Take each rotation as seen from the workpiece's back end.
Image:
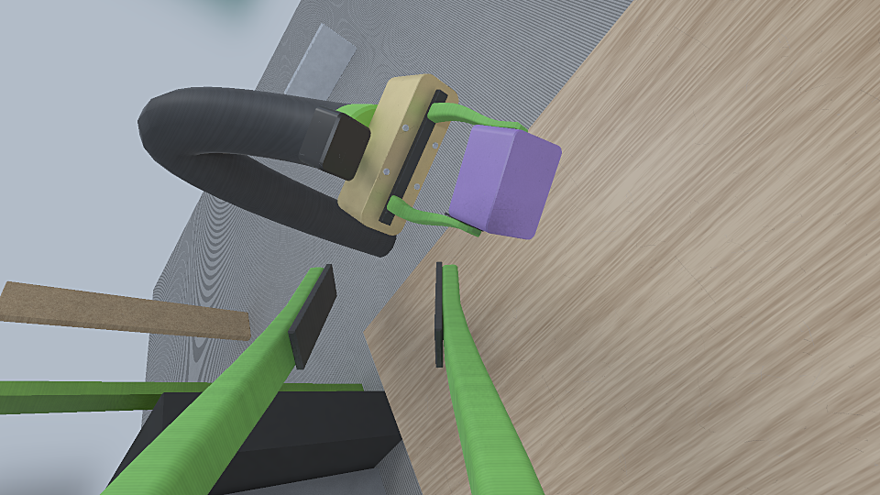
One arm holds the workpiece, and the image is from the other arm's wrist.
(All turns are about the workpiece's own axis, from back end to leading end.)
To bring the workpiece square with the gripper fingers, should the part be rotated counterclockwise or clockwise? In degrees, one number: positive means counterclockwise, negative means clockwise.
11.1

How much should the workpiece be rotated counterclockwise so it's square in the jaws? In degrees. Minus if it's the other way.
11.1

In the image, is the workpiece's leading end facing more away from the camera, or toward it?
toward
